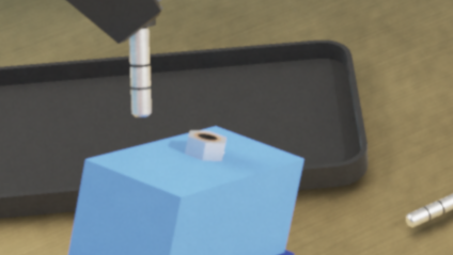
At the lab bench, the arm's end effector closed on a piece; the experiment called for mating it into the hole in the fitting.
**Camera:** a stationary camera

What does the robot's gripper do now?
Tilt the piece's tail end 12° right and 6° to the near side, pivoting on its tip. Shift the piece 22.5 mm right and 2.2 mm to the far side. Then slide it straight in.
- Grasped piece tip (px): (141, 115)
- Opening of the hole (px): (207, 136)
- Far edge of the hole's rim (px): (207, 134)
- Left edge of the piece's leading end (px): (134, 116)
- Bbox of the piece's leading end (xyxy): [134, 114, 148, 117]
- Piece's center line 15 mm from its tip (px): (140, 70)
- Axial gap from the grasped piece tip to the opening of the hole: 3.8 mm
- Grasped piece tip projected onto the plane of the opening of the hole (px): (139, 126)
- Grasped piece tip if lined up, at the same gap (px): (209, 126)
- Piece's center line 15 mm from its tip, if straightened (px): (149, 72)
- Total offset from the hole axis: 22.6 mm
